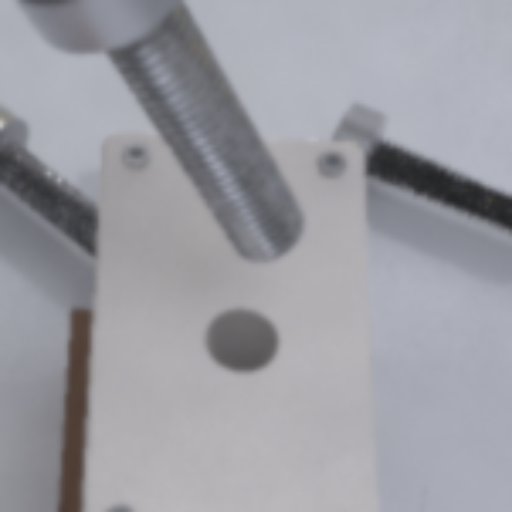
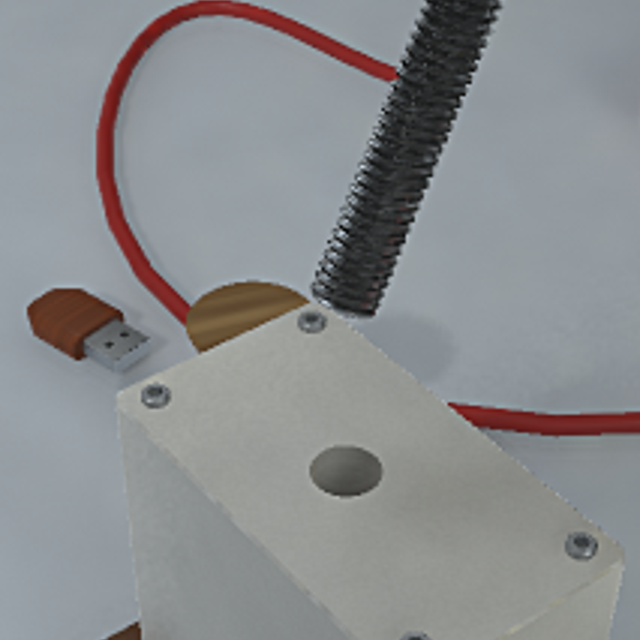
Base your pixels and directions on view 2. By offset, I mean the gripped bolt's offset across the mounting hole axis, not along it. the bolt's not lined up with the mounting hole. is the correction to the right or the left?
to the right
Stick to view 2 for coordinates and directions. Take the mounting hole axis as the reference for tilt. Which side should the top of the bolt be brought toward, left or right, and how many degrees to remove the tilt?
Left, 19.4°
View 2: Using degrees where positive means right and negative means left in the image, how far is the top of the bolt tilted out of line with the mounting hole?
19.4°
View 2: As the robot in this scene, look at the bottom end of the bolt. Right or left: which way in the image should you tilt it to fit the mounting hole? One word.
right
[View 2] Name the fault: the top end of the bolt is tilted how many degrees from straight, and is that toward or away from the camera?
18.0 degrees away from the camera
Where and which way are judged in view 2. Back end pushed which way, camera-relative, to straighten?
Toward the camera.
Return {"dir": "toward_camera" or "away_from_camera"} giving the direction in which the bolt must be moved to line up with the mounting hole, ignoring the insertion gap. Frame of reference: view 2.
{"dir": "toward_camera"}
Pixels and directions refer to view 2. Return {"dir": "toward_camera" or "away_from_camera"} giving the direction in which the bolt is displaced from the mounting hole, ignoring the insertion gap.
{"dir": "away_from_camera"}
